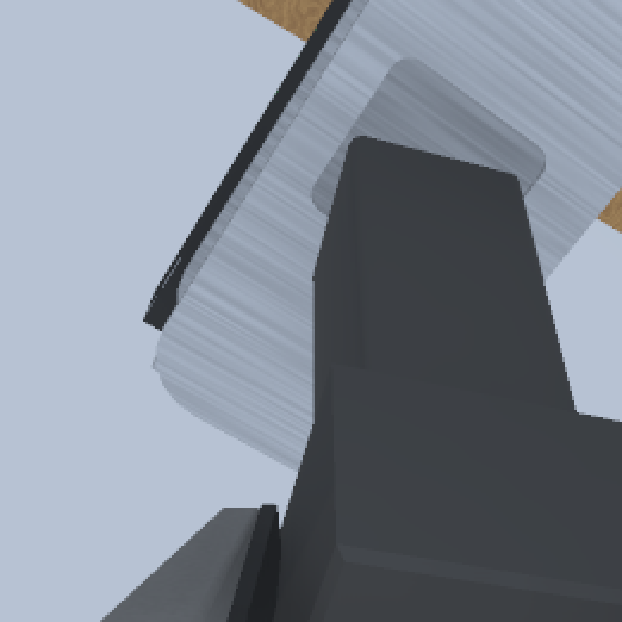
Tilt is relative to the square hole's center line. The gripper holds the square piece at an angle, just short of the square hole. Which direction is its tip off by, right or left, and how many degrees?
Left, 4.0 degrees
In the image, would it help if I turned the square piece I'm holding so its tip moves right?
Yes
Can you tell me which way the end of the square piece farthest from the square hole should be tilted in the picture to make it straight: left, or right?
Left
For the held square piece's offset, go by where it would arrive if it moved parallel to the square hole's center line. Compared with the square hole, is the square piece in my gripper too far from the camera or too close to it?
It's too far from the camera.
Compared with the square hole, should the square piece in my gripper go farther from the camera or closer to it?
It should go closer to the camera.
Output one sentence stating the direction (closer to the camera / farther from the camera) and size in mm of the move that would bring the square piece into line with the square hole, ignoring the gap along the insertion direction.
Move it 3.2 mm closer to the camera.
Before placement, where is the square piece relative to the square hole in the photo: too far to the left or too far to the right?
It's too far to the left.
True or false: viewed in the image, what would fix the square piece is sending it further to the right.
True
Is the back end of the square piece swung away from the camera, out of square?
Yes
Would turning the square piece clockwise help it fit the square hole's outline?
Yes.
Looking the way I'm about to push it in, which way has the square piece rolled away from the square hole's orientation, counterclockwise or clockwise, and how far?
Counterclockwise, 18.0°.
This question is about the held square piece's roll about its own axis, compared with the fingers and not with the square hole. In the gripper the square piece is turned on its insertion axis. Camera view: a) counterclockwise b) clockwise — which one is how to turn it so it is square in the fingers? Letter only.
a
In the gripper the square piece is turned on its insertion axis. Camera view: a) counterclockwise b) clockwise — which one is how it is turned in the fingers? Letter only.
b
